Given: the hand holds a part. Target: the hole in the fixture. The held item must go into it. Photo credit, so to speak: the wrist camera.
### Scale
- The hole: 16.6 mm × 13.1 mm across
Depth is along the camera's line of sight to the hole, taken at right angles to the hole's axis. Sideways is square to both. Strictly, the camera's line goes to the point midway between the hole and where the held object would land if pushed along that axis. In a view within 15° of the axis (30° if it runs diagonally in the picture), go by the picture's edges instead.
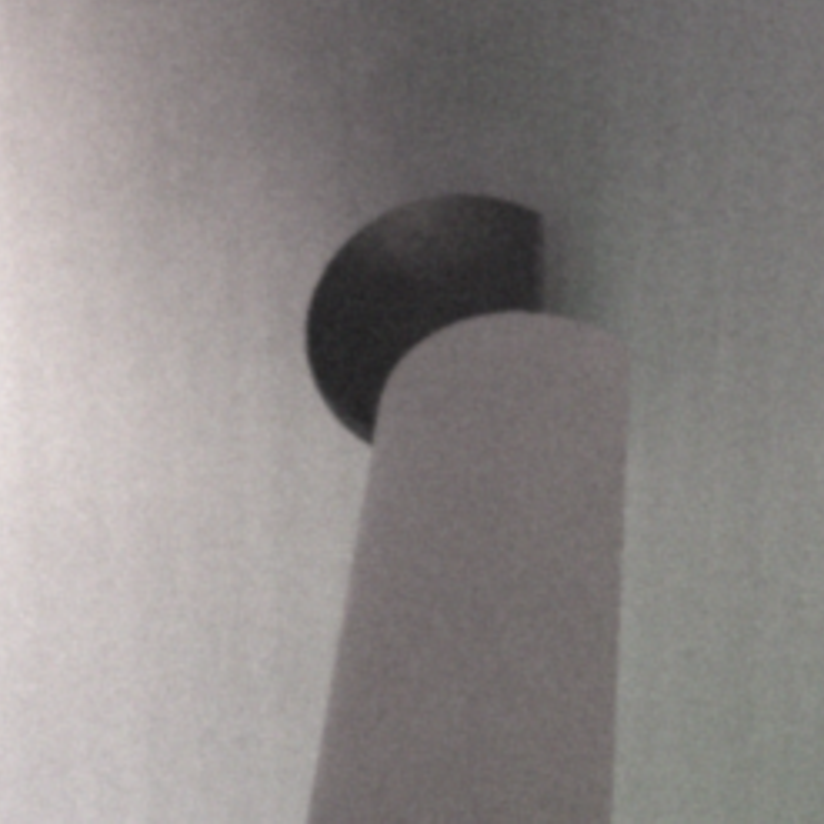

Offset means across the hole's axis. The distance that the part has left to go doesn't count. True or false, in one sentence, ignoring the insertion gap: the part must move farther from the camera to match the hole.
False, it must not move farther from the camera.

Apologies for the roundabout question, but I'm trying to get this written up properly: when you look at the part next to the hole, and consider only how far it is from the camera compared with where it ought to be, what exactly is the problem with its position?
It's too far from the camera

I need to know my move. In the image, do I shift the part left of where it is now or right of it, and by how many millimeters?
Left of it, 2.1 mm

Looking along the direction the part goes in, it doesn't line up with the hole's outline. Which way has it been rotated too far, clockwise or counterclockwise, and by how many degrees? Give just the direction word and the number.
clockwise 2

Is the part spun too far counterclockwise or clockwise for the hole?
Clockwise

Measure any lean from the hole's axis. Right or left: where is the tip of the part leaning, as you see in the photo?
right

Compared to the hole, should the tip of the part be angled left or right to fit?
Left.

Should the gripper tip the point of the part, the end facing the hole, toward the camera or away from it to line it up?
Away from it

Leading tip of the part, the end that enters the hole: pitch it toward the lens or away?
Away

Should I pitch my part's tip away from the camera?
Yes.
